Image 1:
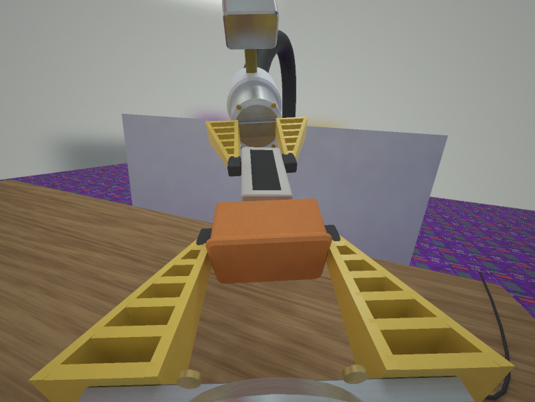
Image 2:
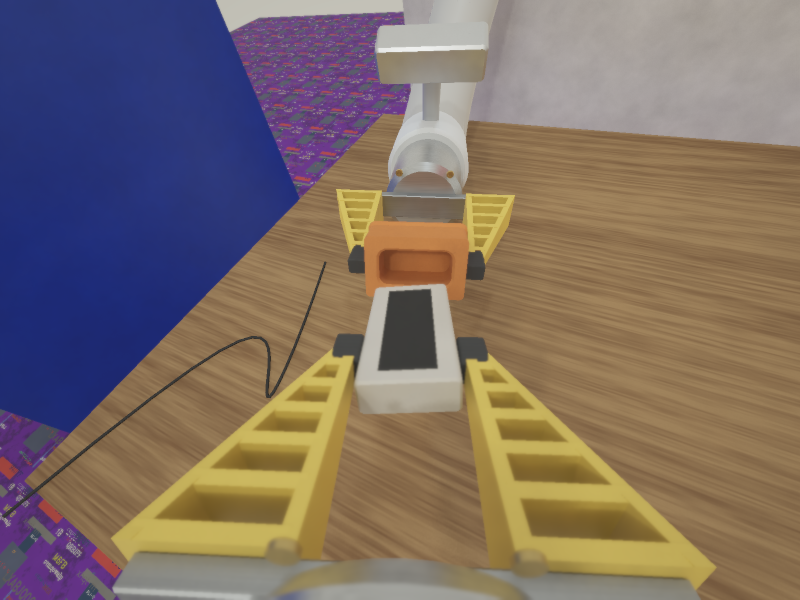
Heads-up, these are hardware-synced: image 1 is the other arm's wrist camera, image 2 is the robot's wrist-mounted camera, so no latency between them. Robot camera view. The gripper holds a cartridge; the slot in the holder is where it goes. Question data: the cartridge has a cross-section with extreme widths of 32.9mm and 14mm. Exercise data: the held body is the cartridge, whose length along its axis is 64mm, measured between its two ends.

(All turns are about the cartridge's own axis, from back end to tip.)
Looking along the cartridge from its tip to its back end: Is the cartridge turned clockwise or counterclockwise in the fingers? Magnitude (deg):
Clockwise, 5 deg
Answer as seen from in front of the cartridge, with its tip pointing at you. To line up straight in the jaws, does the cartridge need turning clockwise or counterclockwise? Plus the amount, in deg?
Counterclockwise, 5 deg
